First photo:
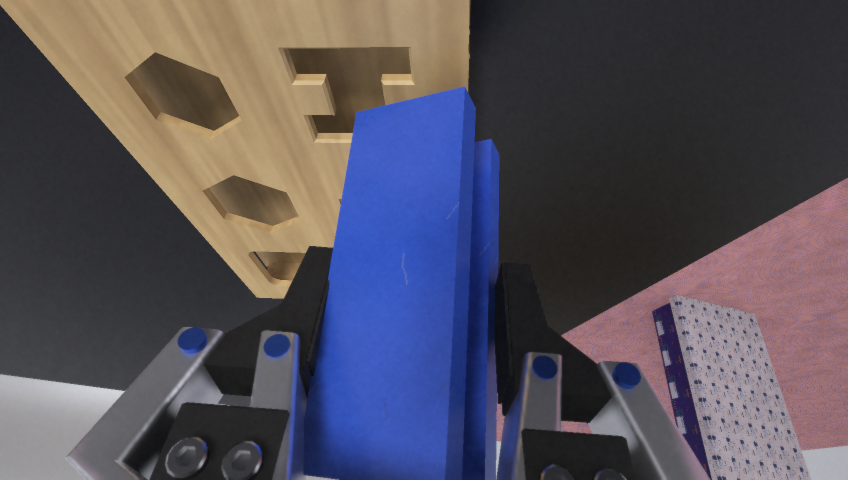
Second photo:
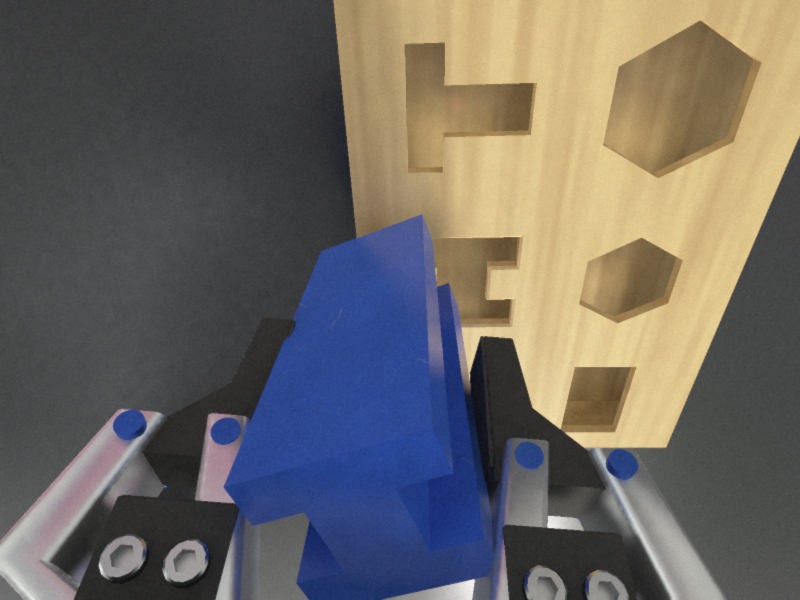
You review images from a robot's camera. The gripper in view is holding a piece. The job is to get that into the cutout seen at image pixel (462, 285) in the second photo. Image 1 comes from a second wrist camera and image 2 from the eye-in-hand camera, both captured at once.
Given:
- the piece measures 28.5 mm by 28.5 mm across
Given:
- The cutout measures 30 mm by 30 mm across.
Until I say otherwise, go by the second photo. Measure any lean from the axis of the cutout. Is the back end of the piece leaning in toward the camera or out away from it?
toward
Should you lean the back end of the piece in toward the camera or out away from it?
away
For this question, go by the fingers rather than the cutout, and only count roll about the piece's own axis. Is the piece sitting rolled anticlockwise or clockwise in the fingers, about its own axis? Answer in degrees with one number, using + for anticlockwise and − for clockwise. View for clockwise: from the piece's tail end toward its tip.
26
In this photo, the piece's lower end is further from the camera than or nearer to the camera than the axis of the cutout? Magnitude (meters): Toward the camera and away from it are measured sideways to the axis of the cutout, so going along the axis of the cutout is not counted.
0.0065 m nearer
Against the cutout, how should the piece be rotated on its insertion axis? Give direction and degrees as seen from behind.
Clockwise 20°
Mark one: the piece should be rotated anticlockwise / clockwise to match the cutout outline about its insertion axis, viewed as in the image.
clockwise
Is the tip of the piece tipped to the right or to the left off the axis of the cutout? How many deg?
1° left
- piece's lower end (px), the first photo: (431, 134)
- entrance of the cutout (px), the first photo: (356, 100)
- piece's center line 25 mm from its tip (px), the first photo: (424, 220)
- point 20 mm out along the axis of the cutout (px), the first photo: (343, 158)
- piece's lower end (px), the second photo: (391, 279)
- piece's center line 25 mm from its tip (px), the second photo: (387, 326)
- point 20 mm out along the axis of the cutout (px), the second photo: (467, 329)
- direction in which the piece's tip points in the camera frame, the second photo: [0.02, -0.47, 0.88]
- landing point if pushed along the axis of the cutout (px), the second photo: (392, 267)
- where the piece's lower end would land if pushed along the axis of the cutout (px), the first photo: (433, 119)
